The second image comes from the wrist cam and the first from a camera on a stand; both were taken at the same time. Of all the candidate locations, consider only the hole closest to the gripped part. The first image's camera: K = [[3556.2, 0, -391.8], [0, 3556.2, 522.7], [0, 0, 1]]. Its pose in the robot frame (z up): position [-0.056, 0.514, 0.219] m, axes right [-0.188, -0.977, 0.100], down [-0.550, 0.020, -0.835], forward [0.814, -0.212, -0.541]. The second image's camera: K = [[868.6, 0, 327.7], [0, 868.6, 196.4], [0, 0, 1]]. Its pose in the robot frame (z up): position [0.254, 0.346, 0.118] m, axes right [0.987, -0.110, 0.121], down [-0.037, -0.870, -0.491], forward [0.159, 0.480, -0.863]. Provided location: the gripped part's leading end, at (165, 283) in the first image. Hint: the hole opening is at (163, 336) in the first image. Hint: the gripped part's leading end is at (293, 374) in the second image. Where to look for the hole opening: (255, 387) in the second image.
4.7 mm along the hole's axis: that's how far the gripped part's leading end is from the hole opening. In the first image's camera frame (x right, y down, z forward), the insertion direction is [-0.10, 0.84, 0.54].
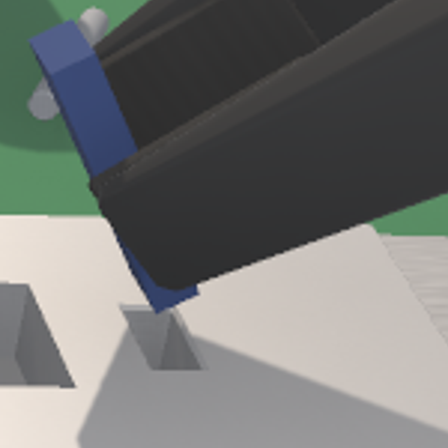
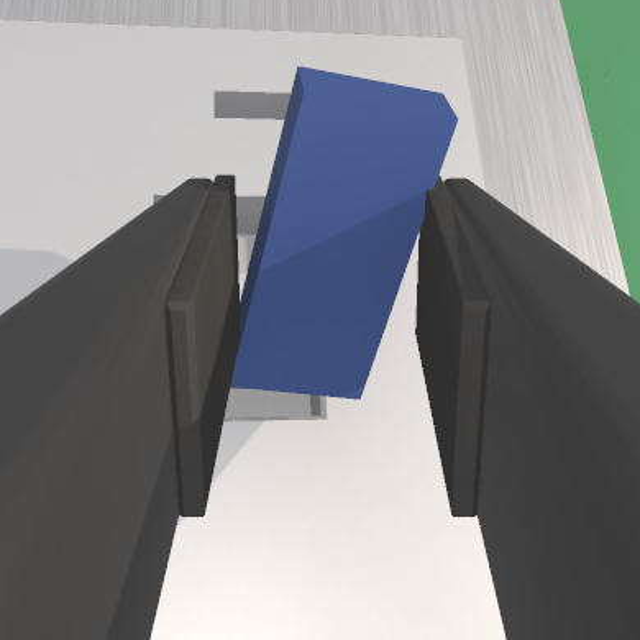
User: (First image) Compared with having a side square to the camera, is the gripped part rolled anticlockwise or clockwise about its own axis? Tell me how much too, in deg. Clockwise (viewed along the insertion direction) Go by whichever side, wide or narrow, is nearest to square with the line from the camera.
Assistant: anticlockwise, 3°
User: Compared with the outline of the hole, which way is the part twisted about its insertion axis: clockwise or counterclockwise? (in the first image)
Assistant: It's twisted clockwise.
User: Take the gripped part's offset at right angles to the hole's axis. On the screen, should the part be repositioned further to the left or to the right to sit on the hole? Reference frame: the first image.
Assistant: It should be repositioned further to the right.
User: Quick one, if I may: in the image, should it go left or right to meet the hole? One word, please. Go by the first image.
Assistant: right
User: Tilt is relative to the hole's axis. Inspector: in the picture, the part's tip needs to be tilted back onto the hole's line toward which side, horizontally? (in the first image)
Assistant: Left
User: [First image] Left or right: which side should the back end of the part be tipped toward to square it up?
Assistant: Right
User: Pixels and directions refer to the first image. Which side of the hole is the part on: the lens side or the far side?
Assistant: the far side
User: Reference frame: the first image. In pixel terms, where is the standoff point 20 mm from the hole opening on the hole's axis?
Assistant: (198, 174)
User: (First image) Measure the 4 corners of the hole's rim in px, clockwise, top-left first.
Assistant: (123, 306), (172, 307), (204, 368), (153, 367)
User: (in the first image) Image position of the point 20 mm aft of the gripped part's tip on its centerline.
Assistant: (96, 127)
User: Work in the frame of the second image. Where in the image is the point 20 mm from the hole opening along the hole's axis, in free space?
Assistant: (267, 313)
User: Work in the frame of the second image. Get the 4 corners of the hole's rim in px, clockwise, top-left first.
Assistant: (190, 361), (319, 360), (321, 414), (189, 416)
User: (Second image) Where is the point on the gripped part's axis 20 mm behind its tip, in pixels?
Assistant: (345, 199)
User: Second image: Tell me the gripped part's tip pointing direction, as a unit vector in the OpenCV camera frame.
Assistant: [-0.24, 0.85, 0.47]
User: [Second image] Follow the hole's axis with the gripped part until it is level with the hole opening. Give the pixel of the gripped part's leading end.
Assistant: (289, 389)
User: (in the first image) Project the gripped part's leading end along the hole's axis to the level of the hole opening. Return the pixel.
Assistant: (157, 321)
